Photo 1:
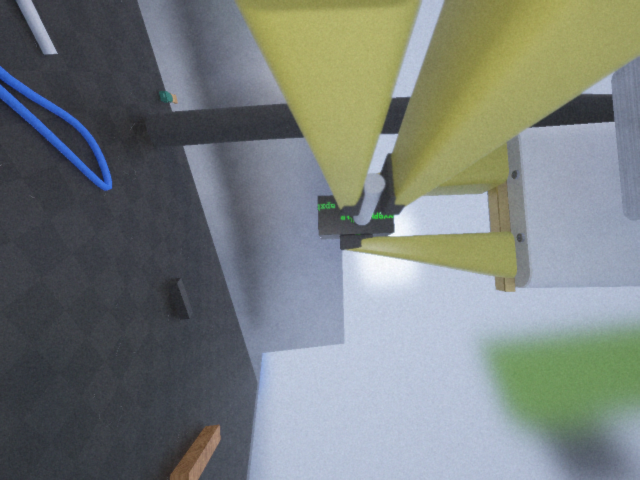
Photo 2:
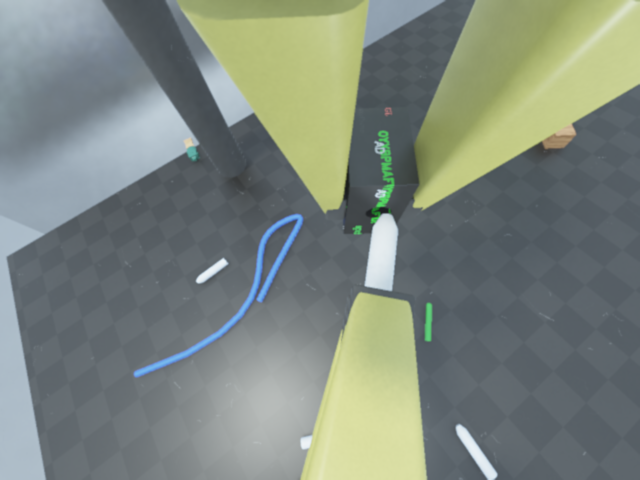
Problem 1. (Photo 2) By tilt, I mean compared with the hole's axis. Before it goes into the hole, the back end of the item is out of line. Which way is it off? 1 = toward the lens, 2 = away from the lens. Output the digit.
1
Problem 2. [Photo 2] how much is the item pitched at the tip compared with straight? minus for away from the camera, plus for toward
-4°
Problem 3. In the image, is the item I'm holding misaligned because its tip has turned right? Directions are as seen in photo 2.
Yes
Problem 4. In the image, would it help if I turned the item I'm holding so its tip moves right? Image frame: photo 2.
No
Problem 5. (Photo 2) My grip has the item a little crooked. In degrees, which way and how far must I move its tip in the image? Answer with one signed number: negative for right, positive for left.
11°
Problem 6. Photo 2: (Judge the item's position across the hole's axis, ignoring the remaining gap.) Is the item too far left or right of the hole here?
right
